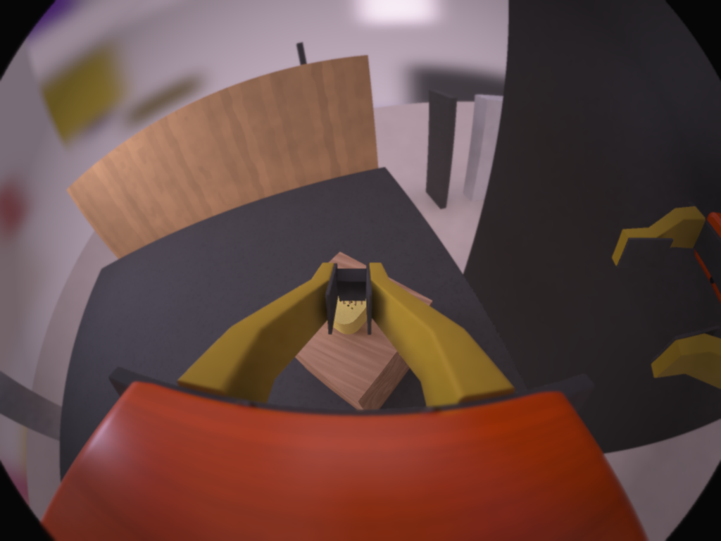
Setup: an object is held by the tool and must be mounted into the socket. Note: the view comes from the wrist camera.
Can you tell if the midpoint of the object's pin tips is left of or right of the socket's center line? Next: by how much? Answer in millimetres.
3.2 mm right
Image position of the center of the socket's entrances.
(348, 302)
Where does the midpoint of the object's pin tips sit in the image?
(352, 301)
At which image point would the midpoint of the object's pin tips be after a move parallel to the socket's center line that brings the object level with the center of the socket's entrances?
(356, 315)
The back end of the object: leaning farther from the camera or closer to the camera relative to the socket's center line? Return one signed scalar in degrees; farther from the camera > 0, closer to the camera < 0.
-7
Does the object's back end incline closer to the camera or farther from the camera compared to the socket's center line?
Closer
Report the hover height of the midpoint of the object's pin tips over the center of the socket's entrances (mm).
17.4
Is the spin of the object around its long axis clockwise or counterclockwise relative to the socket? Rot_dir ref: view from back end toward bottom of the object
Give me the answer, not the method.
Counterclockwise
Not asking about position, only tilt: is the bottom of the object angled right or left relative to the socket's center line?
Left
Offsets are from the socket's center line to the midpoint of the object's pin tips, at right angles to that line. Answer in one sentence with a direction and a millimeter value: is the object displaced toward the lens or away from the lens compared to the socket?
It is displaced 11.3 mm toward the lens.
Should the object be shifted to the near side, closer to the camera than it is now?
No
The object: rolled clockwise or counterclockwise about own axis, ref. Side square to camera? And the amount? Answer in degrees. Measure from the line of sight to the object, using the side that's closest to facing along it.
4 degrees clockwise
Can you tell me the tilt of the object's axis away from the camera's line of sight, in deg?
27
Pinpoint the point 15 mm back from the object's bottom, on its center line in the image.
(352, 288)
